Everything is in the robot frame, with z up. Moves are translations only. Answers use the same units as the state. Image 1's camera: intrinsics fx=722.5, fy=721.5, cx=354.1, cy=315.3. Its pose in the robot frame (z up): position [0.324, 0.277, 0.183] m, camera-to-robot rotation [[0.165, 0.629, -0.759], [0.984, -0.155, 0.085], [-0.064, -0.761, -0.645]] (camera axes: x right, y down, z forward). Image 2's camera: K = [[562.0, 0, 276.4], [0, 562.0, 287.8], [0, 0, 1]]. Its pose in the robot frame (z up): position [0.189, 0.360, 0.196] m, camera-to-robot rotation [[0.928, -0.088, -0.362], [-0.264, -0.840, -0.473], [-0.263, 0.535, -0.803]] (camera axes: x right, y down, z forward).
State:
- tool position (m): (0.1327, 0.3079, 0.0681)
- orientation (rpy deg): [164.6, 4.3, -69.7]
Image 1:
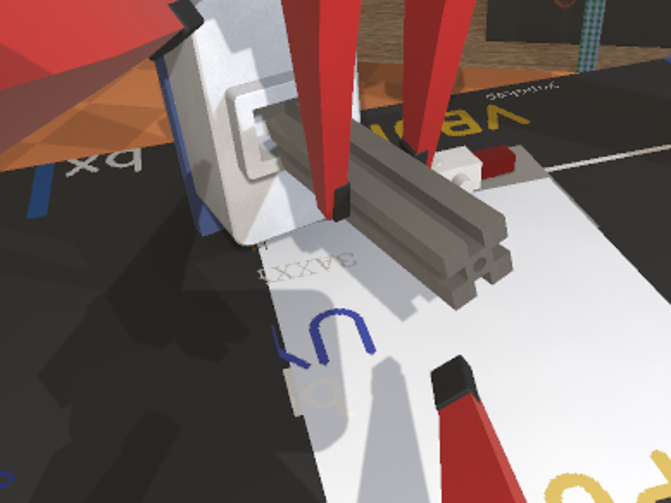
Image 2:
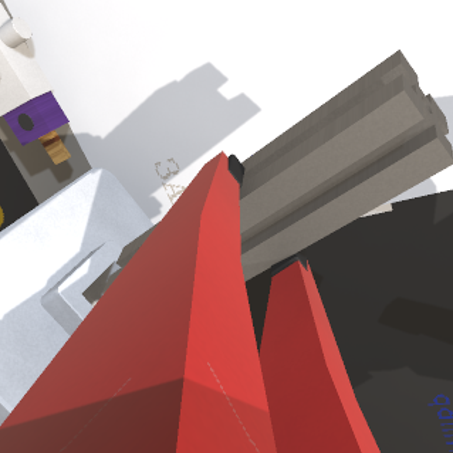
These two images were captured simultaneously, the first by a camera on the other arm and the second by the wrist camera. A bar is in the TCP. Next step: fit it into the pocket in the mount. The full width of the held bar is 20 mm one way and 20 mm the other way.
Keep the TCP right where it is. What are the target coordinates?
(0.1327, 0.3079, 0.0681)

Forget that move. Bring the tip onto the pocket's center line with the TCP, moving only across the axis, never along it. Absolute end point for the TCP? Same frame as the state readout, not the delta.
(0.1330, 0.3070, 0.0650)

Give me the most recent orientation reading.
[164.6, 4.3, -69.7]
